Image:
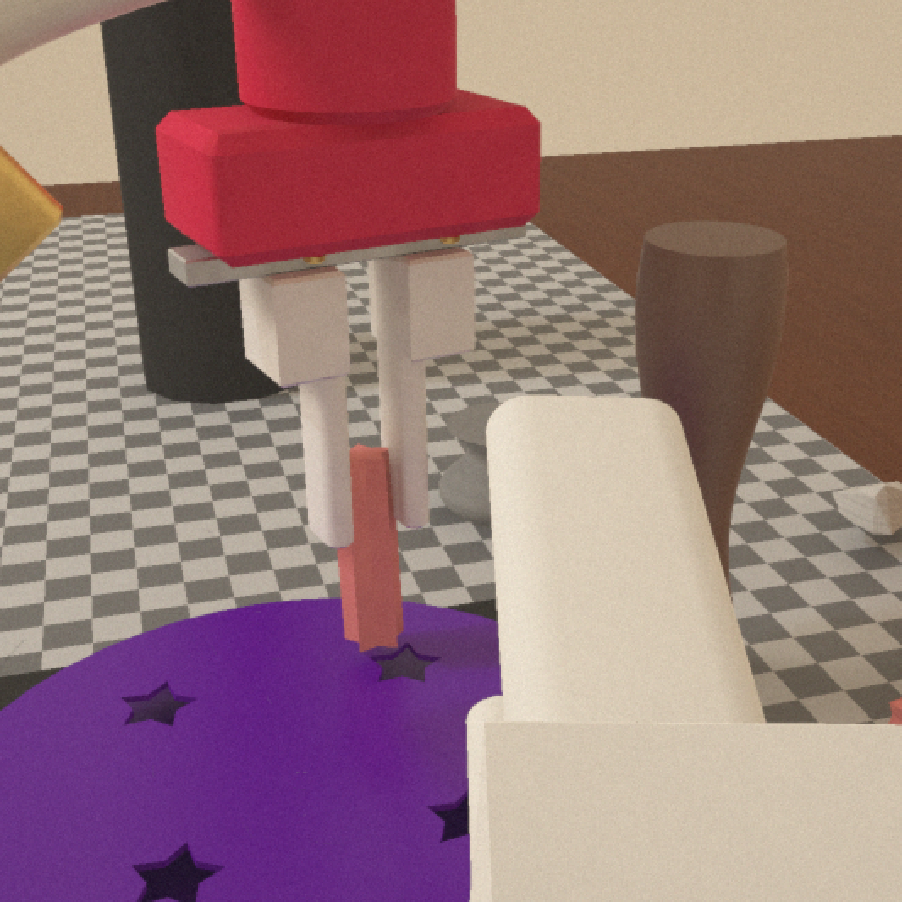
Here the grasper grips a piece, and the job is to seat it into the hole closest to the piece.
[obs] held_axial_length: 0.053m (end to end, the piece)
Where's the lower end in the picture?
[375, 638]
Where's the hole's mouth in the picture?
[404, 663]
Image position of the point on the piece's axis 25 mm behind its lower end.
[369, 554]
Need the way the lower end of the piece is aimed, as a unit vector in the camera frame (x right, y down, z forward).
[0.03, 0.94, 0.34]
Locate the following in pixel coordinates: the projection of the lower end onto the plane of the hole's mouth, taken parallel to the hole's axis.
[376, 654]
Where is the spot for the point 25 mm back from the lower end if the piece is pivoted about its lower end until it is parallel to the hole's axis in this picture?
[371, 558]
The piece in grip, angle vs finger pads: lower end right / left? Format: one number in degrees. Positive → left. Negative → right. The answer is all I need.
1
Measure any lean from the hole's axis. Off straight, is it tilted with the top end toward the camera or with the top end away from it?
Top away
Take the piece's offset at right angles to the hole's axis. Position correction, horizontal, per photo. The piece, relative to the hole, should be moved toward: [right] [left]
Right
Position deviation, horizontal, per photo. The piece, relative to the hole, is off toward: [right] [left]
Left
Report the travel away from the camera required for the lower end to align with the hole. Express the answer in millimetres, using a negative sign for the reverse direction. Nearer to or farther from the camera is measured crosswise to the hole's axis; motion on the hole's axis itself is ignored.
-5.1
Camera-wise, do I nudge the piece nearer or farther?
nearer
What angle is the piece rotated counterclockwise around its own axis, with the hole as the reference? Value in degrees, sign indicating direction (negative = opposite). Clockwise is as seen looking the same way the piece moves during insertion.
13
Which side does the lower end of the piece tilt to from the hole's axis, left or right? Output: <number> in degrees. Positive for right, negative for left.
1
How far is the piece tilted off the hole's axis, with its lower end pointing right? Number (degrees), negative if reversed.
1
